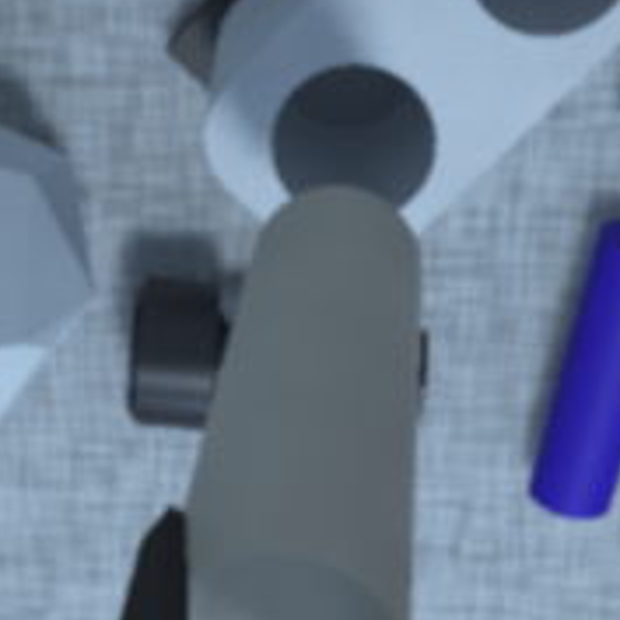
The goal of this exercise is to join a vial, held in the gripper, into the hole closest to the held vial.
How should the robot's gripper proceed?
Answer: Swing the vial's back end 4° right and 3° away from the camera, pivoting on its tip. Move the vial 3.4 mm right and 3.5 mm toward the camera. Then push it straight in.
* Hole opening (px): (353, 146)
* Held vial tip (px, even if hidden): (337, 266)
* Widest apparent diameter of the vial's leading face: 153 px
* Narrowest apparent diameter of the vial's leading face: 144 px
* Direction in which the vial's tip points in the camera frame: [0.08, -0.51, 0.86]
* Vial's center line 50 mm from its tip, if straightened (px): (342, 432)
